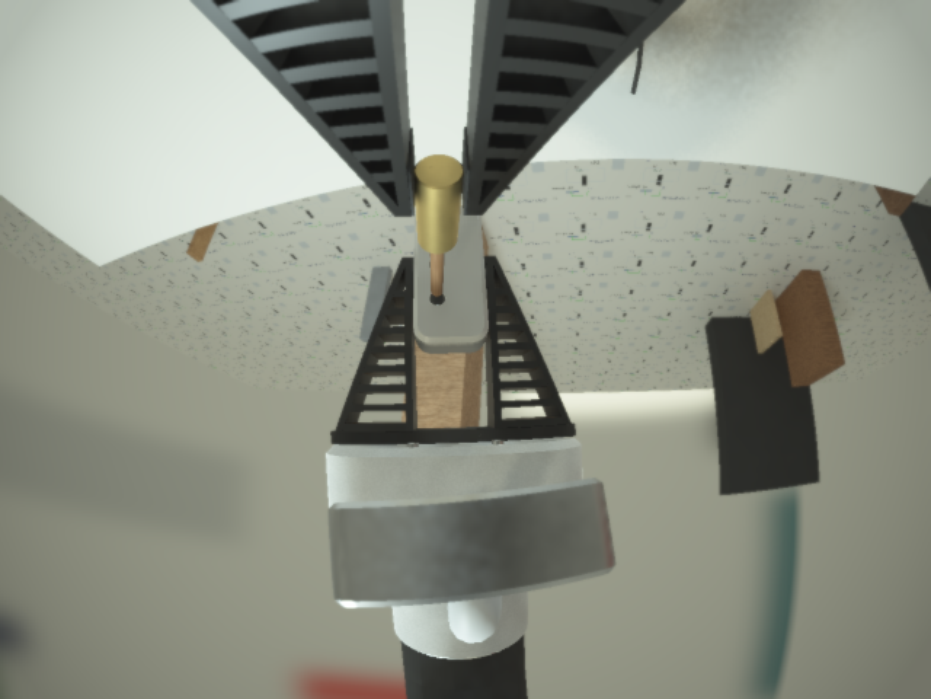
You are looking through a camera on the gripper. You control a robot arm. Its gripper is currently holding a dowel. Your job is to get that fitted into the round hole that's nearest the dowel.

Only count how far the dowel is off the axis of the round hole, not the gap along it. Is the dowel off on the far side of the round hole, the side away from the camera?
Yes
